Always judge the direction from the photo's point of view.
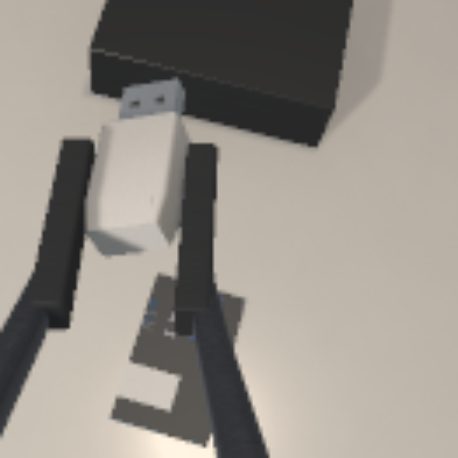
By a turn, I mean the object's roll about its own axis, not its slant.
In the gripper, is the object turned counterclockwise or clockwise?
Counterclockwise
